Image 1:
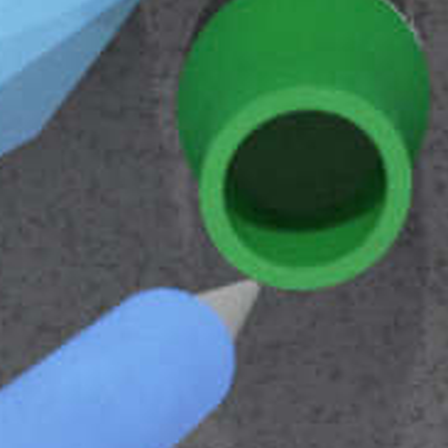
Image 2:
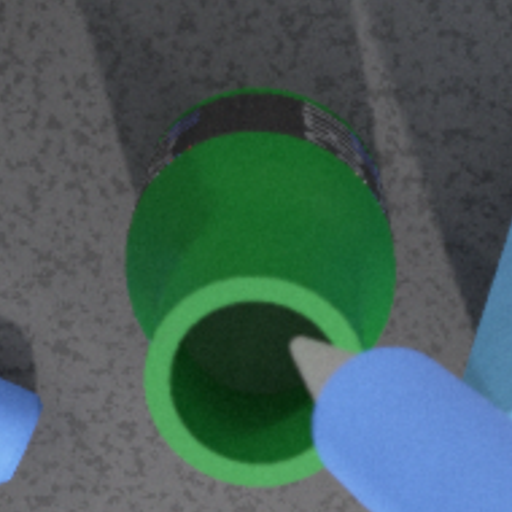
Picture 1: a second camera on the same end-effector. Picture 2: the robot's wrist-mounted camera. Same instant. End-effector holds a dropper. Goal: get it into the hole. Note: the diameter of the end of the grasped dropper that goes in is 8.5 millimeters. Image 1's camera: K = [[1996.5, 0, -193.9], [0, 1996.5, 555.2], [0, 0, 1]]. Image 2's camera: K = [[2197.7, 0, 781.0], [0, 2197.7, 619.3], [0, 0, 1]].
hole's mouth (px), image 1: (304, 189)
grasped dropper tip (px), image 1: (250, 288)
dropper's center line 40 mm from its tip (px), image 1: (95, 415)
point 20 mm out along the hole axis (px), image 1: (305, 241)
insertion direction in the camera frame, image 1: [0.22, -0.40, 0.89]
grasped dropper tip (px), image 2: (299, 346)
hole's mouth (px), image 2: (257, 383)
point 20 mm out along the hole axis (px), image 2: (254, 454)
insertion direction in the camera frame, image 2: [-0.20, -0.39, 0.90]
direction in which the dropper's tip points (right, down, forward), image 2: [-0.47, -0.35, 0.81]
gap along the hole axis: 12.2 mm
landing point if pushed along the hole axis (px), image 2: (299, 309)
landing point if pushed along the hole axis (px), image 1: (252, 255)

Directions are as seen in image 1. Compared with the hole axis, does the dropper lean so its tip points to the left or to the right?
right

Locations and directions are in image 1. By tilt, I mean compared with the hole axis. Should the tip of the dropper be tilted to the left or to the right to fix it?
The tip should be tilted to the left.

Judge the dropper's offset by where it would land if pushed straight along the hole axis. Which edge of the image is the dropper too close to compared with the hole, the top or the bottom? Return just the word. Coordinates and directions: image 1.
bottom

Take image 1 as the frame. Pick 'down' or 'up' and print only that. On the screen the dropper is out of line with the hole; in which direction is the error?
down

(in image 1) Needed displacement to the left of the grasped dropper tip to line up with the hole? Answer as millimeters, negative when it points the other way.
-4.4

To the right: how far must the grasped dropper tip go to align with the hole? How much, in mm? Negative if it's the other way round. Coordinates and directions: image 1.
4.4

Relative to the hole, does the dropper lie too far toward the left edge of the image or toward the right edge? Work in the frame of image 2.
It lies too far toward the right edge.

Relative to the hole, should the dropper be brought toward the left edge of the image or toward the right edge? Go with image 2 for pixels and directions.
It should be brought toward the left edge.

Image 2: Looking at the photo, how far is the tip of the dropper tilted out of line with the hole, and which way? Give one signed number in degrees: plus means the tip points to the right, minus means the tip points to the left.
-17°

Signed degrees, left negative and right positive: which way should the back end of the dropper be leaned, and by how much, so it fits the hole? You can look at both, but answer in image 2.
-17°
